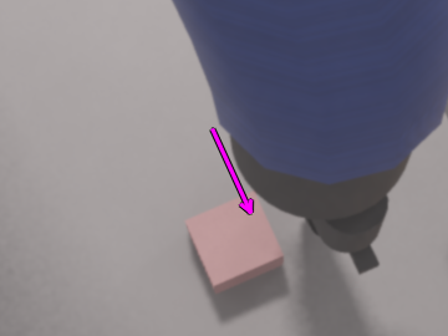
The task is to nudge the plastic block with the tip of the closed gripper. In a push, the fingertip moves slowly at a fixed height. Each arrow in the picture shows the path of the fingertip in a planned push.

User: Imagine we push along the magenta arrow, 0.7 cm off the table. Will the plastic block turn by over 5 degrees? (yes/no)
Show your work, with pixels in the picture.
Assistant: The push goes from [212, 130] to [250, 211].
In the picture, it goes mostly down.
The center of mass is at [234, 242].
The push's line passes right of the center of mass.
Pushing down, right of the center of mass, turns it clockwise.
Answer: yes
